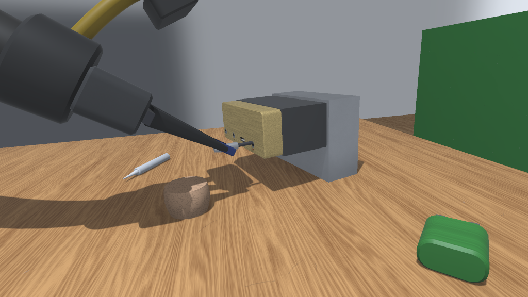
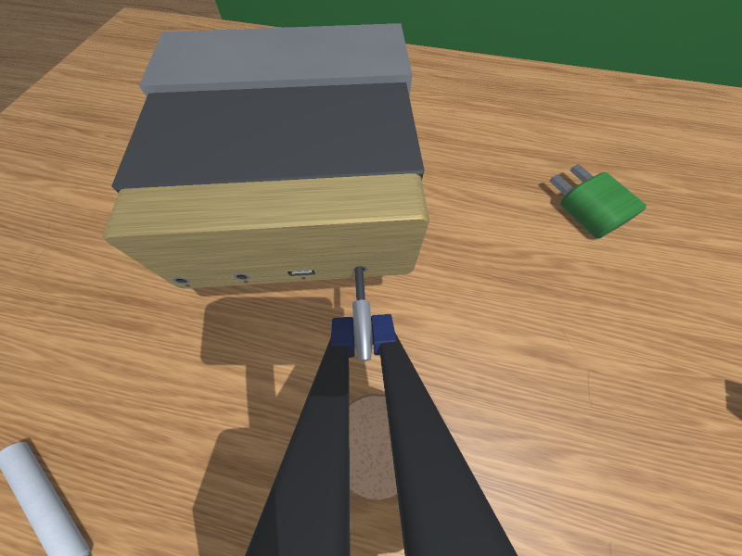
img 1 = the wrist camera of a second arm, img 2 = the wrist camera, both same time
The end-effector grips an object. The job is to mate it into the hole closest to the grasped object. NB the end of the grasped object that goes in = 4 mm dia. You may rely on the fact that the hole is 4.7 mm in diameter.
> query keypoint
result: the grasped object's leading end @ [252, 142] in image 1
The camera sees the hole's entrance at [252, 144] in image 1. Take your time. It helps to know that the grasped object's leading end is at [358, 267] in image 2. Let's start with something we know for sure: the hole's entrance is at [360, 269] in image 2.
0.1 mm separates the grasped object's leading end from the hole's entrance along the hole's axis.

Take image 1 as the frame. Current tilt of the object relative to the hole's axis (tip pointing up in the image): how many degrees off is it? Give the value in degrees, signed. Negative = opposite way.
0
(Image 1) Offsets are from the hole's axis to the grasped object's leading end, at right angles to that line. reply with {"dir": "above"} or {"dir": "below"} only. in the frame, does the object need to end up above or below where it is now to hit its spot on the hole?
{"dir": "below"}
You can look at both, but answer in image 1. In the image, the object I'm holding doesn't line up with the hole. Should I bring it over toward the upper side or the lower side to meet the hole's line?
lower
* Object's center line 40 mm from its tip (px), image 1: [217, 149]
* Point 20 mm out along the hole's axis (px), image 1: [235, 147]
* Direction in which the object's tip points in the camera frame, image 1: [0.88, -0.17, 0.44]
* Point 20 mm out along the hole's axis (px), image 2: [362, 308]
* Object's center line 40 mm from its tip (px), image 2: [364, 352]
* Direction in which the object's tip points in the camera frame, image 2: [-0.07, -0.90, 0.42]
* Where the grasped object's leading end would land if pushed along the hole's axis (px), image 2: [358, 267]
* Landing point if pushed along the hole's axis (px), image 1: [252, 142]
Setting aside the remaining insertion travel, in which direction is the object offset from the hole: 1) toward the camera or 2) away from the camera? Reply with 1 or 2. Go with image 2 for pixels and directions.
1
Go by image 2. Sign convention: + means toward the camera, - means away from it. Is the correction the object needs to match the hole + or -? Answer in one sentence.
The correction is -.
